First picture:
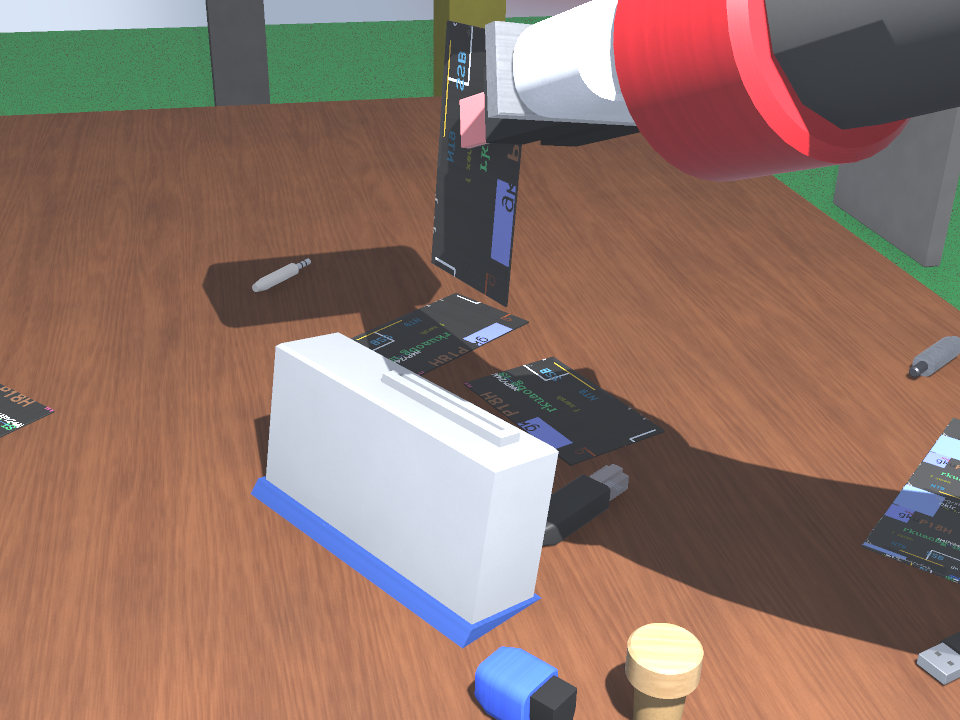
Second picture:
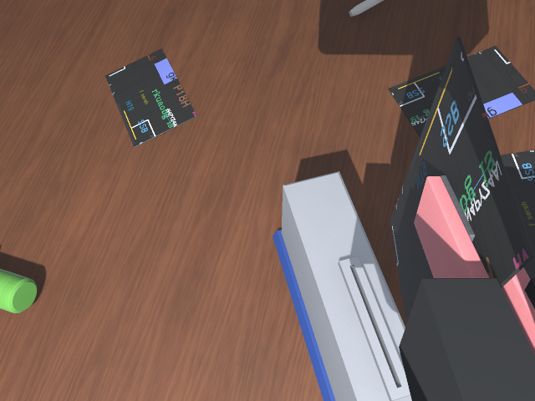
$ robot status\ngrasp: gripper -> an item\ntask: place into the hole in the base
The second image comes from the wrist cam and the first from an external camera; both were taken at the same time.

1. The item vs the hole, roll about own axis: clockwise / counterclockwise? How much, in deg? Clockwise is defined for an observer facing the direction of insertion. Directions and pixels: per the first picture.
16 deg clockwise
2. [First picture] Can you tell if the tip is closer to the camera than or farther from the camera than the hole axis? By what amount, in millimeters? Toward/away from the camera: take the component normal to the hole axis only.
1.4 mm farther
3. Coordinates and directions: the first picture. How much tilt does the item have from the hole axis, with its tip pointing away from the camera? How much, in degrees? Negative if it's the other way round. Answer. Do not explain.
-1
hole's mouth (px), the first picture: (449, 400)
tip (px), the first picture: (467, 283)
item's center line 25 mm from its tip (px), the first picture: (472, 213)
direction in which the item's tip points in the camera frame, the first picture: [-0.08, 0.94, 0.34]
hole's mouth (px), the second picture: (374, 322)
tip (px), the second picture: (401, 288)
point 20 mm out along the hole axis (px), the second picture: (383, 309)
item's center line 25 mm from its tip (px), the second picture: (417, 259)
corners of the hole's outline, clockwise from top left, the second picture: (349, 266), (353, 265), (401, 385), (396, 387)
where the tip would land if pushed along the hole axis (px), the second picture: (377, 320)
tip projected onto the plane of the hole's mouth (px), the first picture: (451, 399)
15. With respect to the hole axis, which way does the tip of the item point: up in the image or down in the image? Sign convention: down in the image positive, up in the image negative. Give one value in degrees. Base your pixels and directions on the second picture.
2
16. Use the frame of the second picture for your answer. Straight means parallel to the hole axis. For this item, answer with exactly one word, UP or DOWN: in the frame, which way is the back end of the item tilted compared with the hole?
UP
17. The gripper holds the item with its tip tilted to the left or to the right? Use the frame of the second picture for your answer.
The tip is tilted to the right.
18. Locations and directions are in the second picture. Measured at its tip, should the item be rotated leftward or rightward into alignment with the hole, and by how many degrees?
Leftward, 2°
